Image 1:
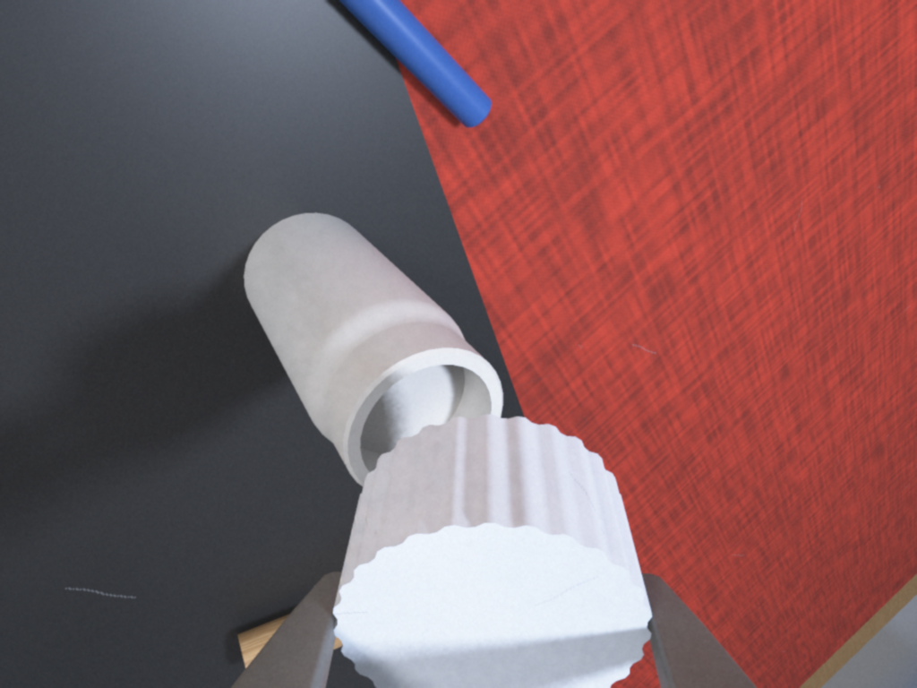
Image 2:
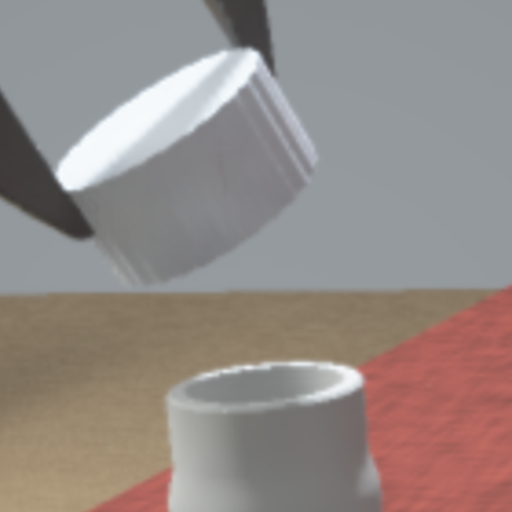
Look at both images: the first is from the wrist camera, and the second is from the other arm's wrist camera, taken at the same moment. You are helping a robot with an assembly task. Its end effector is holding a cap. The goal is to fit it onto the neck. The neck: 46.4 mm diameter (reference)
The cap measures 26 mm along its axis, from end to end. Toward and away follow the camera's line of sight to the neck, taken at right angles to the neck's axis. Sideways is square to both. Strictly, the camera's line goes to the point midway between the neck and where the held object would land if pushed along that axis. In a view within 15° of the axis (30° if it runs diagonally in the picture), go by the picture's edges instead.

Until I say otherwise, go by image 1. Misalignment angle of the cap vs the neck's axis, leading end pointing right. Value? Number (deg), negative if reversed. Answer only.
+26
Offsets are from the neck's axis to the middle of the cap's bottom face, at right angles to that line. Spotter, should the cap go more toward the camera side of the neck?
No
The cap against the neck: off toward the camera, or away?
toward the camera
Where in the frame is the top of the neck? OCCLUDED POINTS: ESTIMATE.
(429, 428)
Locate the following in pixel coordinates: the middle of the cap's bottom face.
(489, 518)
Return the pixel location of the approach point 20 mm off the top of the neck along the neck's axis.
(465, 474)
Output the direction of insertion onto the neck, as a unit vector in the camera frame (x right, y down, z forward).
[-0.47, -0.46, 0.76]
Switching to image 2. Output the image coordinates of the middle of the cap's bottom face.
(215, 213)
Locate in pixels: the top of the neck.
(264, 383)
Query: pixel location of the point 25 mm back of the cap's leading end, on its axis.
(156, 122)
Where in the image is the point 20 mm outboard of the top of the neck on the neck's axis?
(256, 299)
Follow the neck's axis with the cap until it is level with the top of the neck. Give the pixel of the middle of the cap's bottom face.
(231, 383)
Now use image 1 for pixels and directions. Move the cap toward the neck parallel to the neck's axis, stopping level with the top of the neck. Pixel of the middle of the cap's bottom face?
(410, 413)
